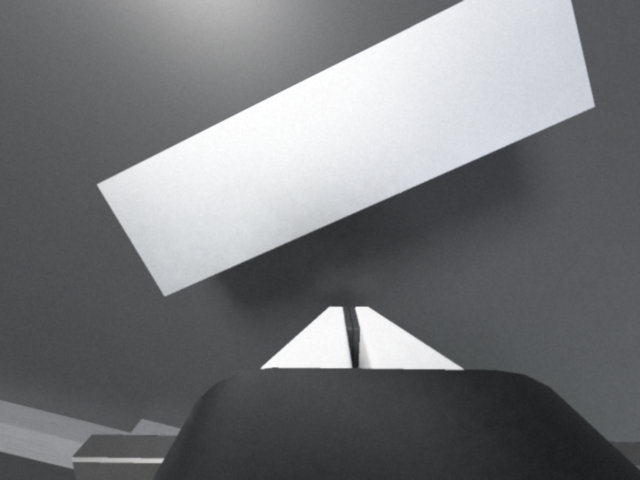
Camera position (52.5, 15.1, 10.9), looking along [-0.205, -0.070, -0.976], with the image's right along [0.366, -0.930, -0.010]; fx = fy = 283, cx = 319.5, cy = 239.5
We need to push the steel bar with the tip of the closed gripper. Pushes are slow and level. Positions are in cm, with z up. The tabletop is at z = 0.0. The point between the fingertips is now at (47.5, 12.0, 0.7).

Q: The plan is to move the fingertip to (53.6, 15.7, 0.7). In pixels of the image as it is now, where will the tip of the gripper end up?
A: (319, 141)

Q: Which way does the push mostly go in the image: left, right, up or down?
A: up

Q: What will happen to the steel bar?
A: It slides, and turns clockwise by about 25° (seen from above).
